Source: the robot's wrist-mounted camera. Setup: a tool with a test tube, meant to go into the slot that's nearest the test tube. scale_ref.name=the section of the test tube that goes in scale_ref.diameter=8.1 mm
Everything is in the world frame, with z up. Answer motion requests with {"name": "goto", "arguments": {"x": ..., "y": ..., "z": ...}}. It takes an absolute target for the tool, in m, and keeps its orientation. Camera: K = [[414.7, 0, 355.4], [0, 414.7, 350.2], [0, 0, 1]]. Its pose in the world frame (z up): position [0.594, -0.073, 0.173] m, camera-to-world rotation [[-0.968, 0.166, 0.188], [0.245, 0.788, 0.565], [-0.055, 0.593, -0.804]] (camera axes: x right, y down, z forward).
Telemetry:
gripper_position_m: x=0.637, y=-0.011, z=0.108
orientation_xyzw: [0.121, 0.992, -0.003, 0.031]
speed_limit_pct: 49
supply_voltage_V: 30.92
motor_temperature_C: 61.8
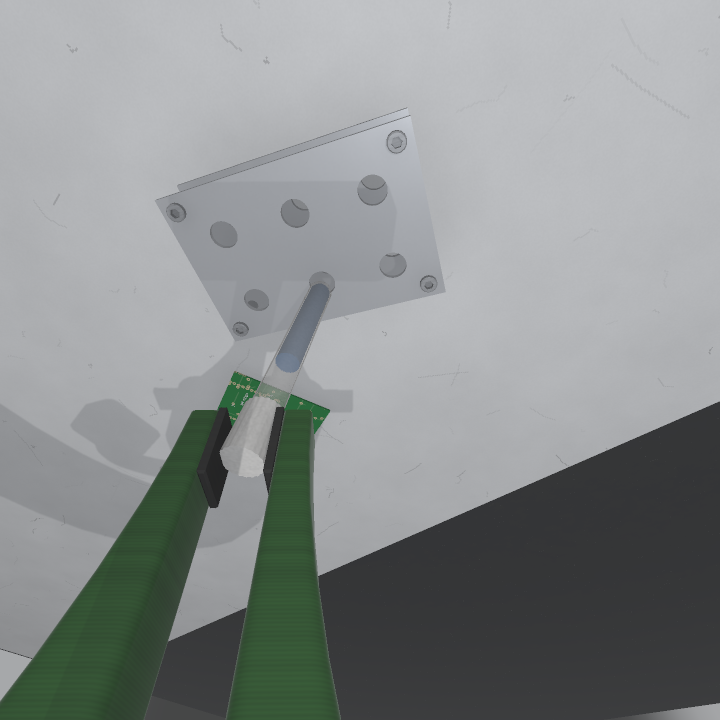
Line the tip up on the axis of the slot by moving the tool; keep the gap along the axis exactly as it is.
{"name": "goto", "arguments": {"x": 0.638, "y": -0.009, "z": 0.108}}
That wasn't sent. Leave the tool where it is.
{"name": "goto", "arguments": {"x": 0.637, "y": -0.011, "z": 0.108}}
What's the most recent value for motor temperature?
61.8 C
